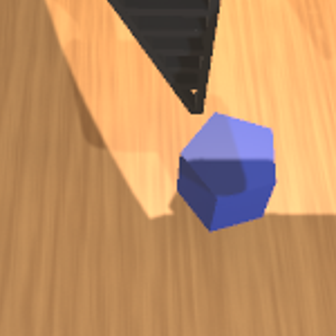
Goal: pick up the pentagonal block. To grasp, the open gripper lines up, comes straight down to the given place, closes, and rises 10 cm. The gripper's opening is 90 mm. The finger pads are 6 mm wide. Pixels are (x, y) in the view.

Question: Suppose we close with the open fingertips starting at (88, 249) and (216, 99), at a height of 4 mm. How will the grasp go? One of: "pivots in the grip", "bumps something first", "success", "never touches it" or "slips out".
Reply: never touches it
